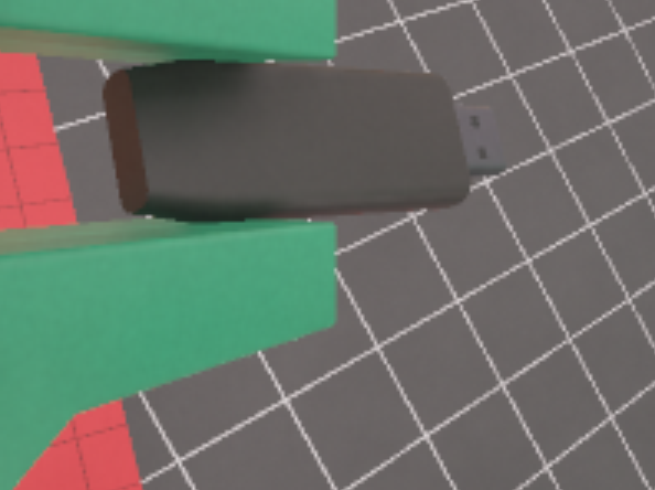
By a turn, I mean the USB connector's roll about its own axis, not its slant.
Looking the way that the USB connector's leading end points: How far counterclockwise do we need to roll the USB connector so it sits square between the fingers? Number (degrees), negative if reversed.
-19

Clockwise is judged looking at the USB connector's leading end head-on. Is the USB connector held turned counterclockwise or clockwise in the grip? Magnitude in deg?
19° clockwise

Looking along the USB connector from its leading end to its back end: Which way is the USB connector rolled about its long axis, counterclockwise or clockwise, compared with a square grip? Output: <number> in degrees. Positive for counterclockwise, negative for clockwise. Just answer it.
-19
